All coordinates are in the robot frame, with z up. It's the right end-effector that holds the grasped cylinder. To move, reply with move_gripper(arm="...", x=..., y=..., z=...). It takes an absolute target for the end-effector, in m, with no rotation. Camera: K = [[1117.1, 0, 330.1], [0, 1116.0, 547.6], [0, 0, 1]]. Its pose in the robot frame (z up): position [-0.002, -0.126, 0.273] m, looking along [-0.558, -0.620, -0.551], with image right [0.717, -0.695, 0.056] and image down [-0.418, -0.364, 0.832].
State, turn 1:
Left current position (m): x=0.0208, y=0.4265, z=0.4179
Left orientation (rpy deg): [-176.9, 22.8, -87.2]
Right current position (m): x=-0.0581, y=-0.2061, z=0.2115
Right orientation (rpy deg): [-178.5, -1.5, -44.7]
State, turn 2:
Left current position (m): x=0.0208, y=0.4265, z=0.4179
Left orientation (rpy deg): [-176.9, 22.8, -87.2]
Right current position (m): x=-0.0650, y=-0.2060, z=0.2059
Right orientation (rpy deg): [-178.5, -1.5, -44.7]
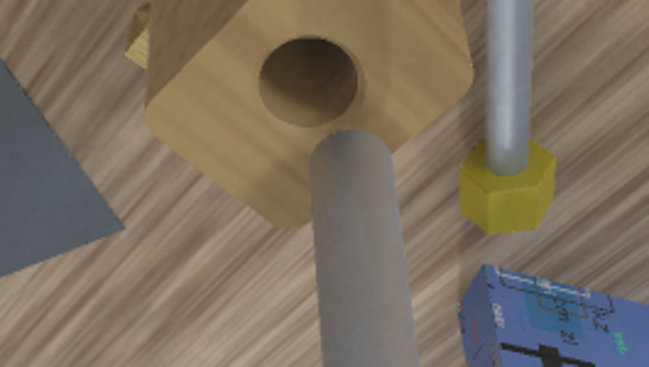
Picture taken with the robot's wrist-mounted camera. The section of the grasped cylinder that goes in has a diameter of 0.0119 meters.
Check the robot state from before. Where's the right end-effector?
x=-0.0650, y=-0.2060, z=0.2059
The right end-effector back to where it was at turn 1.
move_gripper(arm="right", x=-0.0581, y=-0.2061, z=0.2115)
